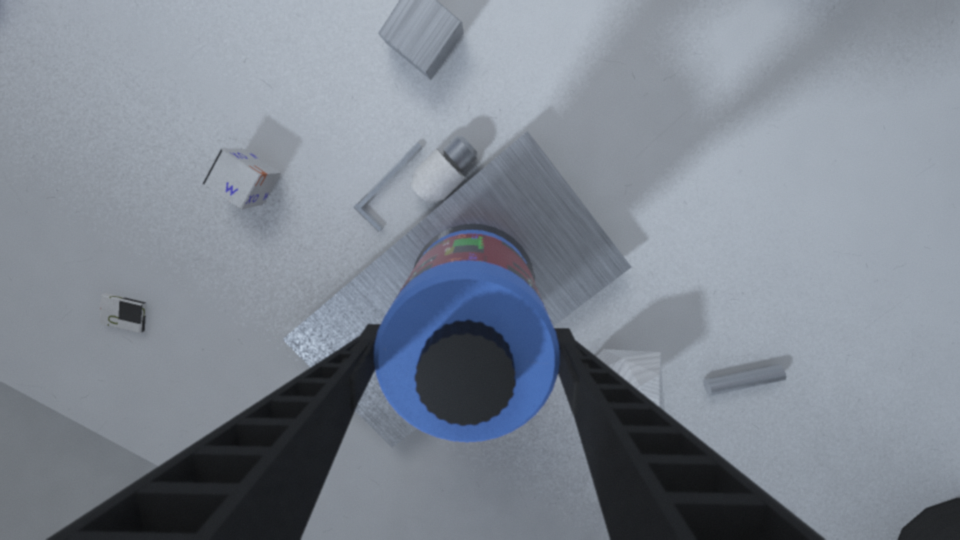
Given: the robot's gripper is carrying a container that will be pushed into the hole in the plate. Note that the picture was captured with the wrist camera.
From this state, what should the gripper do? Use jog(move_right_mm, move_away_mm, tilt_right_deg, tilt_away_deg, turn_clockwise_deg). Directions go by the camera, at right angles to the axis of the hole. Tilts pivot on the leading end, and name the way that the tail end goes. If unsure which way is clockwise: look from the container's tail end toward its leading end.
jog(0.4, -0.6, 0, 0, 0)
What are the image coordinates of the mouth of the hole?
(473, 285)
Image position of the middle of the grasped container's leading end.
(472, 288)
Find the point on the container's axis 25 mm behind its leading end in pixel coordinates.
(471, 303)
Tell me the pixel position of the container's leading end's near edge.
(476, 233)
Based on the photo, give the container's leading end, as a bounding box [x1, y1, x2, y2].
[416, 233, 528, 340]
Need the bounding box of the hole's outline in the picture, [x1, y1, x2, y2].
[411, 223, 535, 342]
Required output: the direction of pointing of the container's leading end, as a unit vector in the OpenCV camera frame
[0.00, -0.25, 0.97]
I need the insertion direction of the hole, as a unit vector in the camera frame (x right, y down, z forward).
[0.00, -0.25, 0.97]
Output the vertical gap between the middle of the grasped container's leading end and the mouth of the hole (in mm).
4.0
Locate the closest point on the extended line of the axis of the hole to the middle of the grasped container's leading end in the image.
(473, 287)
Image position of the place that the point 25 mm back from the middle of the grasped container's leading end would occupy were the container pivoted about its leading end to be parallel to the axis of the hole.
(471, 303)
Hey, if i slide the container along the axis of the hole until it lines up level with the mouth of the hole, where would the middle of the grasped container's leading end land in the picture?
(472, 286)
